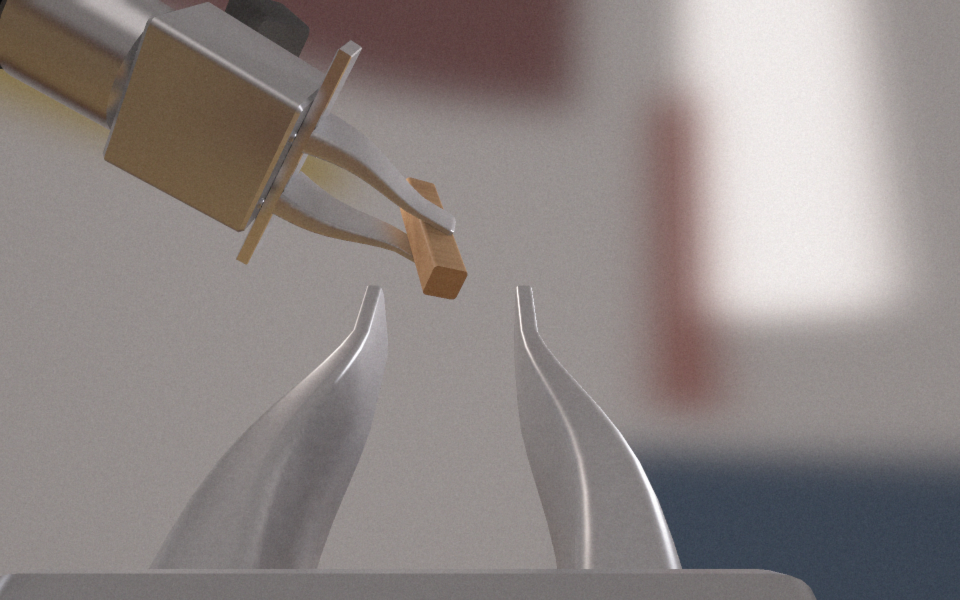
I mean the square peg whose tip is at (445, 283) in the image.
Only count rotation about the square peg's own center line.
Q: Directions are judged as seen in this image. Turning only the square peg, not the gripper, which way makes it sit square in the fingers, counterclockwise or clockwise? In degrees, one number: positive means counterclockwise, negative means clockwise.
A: -9
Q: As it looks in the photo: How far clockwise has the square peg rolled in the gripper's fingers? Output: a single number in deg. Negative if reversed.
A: -9
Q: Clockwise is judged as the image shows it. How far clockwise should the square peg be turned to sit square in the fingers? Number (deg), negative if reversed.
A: 9
